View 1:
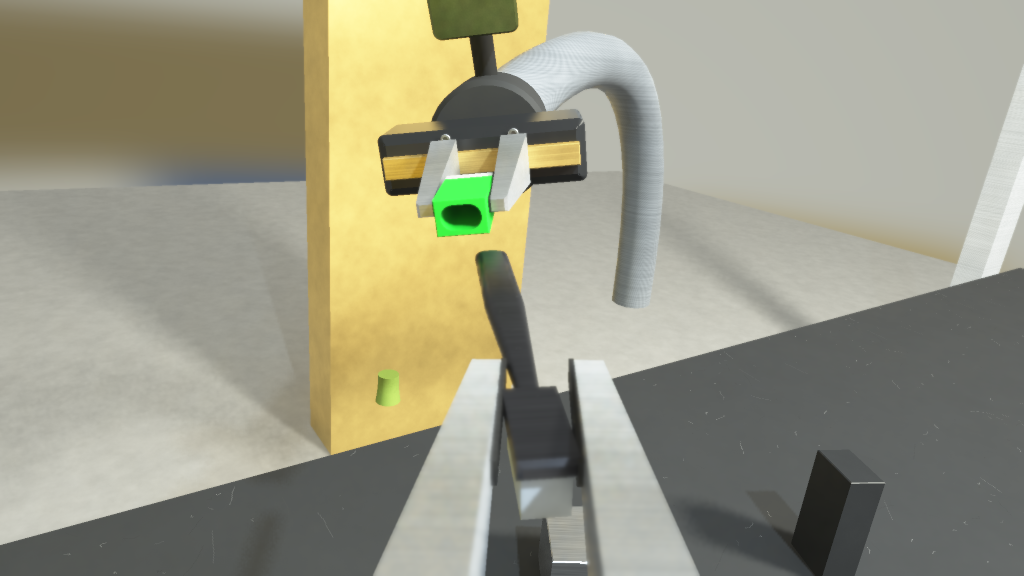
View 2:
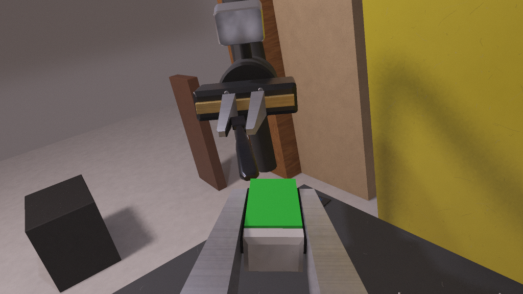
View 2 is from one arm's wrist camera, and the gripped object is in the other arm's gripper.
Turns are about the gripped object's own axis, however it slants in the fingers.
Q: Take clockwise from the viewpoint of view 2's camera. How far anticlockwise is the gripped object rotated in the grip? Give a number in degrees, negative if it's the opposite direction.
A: 1
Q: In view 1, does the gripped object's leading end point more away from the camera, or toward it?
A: away
